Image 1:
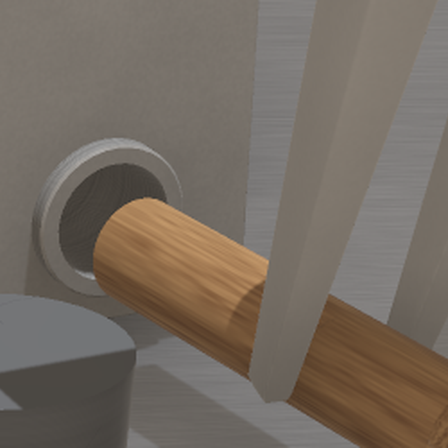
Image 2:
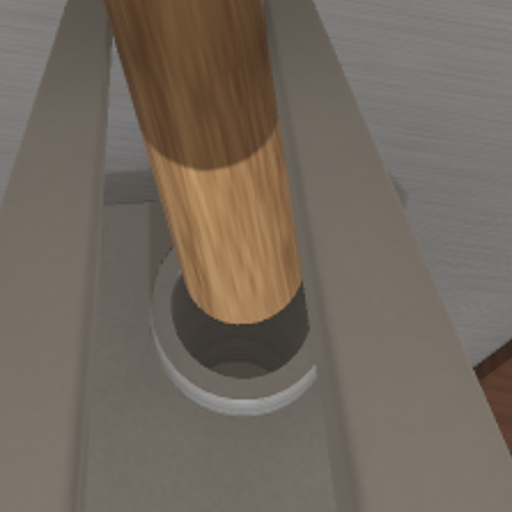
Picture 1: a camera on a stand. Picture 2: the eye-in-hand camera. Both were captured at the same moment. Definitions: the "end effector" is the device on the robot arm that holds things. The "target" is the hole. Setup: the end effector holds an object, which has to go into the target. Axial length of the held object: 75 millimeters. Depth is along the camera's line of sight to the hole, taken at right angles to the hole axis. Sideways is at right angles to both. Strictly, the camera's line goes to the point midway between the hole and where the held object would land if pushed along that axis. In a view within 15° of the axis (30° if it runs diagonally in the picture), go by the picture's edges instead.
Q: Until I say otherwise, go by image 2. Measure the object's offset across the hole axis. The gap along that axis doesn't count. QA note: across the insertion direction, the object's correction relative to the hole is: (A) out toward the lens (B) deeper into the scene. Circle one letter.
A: A
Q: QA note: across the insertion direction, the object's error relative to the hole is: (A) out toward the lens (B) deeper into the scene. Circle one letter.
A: B
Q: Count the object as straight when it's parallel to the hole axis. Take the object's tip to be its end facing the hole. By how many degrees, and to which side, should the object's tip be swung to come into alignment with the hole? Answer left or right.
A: 8 degrees, left
